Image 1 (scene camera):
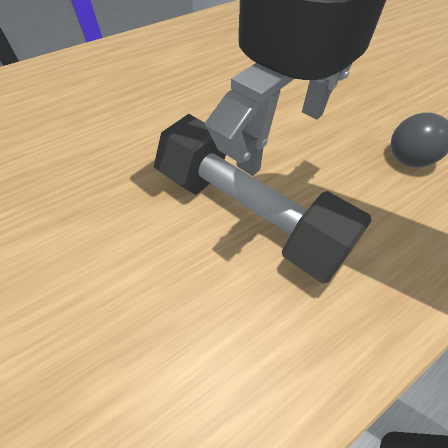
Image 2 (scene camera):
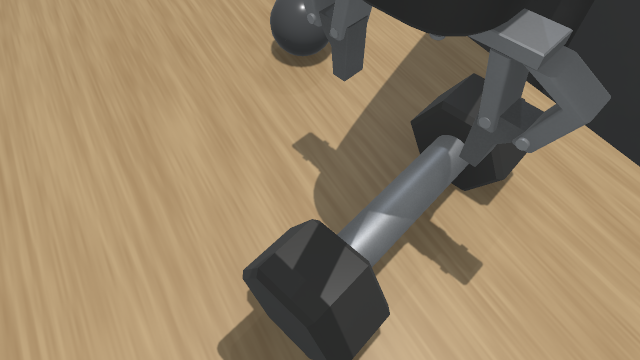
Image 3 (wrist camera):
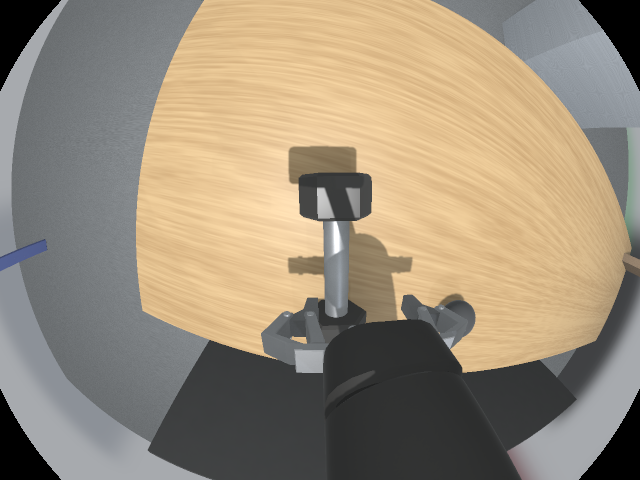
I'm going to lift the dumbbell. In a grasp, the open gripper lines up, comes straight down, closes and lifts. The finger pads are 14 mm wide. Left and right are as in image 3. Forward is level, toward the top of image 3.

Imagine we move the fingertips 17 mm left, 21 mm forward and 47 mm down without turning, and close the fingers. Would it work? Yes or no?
No
